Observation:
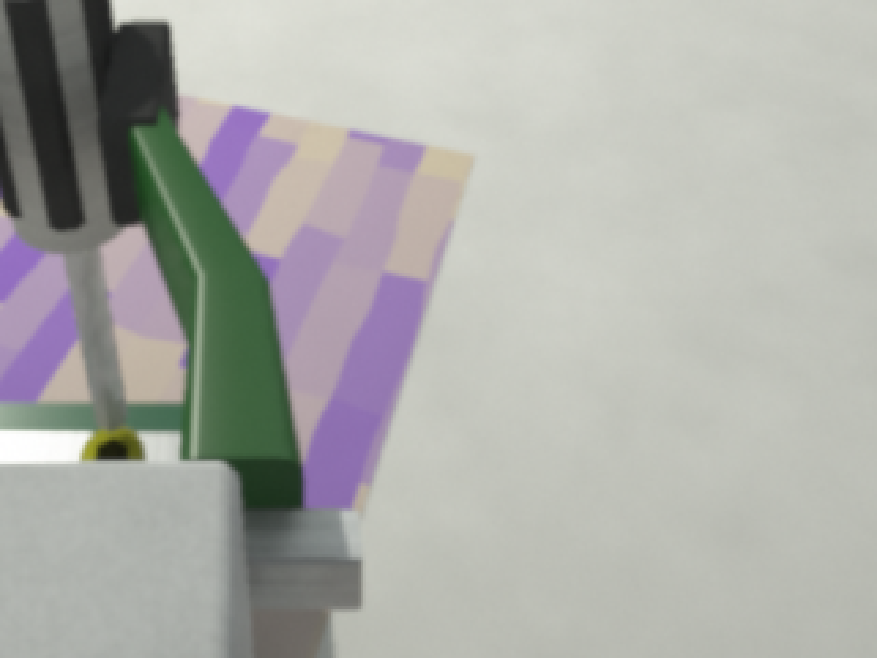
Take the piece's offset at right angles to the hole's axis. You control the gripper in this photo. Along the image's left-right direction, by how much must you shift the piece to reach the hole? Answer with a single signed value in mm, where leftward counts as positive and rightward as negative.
+1.5 mm
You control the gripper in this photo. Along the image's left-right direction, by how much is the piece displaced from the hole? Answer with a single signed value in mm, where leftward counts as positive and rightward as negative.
-1.5 mm
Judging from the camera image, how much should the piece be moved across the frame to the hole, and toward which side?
1.5 mm toward the left
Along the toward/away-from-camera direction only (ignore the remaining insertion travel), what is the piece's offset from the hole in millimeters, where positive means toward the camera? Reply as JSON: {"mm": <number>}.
{"mm": -5.5}
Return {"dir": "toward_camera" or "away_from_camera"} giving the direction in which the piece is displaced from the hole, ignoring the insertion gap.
{"dir": "away_from_camera"}
